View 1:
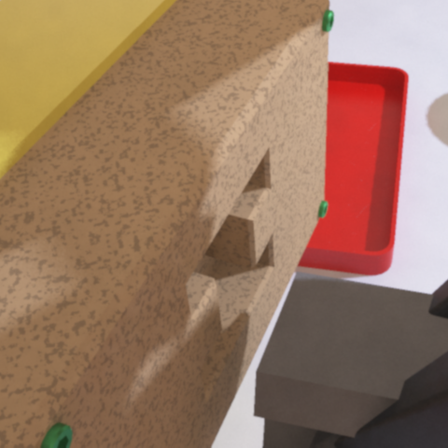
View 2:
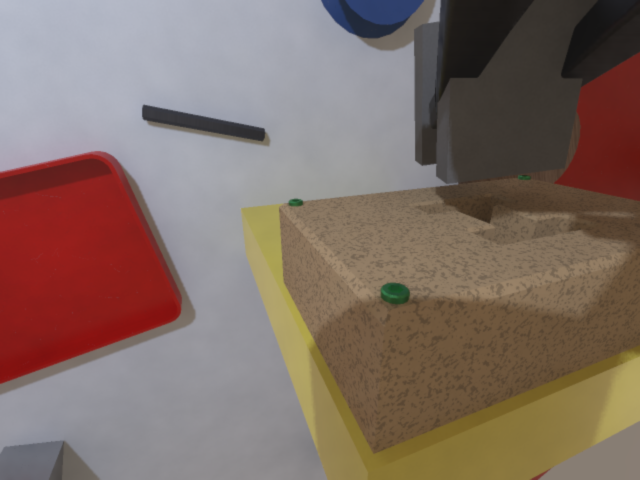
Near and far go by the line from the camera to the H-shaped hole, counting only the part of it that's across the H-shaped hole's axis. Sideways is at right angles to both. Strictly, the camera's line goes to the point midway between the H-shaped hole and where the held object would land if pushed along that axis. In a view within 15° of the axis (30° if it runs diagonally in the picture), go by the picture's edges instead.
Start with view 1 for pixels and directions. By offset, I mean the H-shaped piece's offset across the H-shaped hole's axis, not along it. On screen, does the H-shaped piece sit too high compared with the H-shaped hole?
No
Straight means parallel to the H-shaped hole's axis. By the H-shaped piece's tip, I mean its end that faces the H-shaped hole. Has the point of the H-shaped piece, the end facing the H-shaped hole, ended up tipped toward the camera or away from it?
Toward the camera
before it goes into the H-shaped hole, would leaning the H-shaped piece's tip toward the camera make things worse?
yes
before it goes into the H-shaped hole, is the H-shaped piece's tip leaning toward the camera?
yes
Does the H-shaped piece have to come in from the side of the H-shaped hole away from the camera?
Yes
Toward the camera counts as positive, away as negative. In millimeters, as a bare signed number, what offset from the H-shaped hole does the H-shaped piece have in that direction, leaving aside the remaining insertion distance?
-12.4
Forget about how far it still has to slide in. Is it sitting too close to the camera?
No
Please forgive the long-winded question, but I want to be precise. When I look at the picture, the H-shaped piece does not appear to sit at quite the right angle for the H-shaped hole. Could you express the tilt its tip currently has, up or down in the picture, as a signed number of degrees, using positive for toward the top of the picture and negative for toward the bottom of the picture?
-7°
